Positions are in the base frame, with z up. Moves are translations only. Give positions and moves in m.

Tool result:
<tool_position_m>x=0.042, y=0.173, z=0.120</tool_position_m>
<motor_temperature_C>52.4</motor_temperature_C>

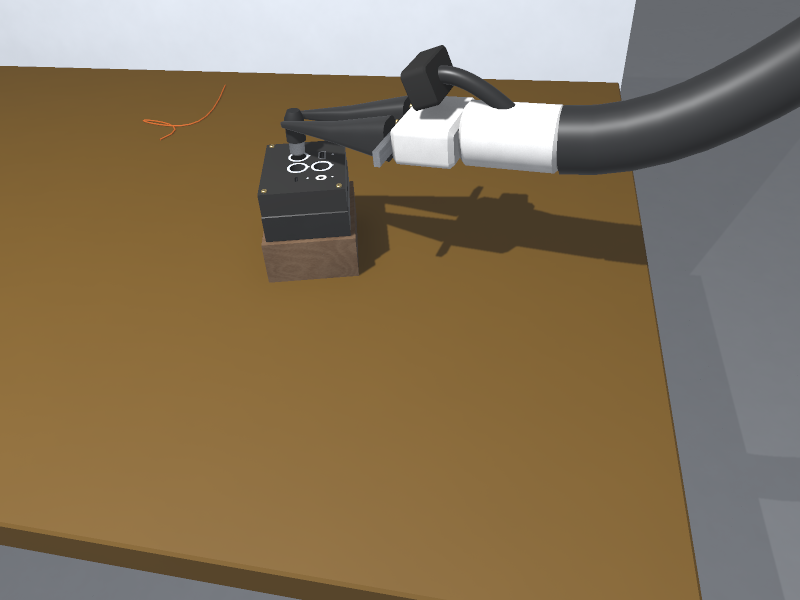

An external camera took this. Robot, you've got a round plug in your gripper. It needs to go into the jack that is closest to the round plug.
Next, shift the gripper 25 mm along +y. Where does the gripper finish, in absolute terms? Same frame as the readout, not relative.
x=0.042, y=0.198, z=0.120
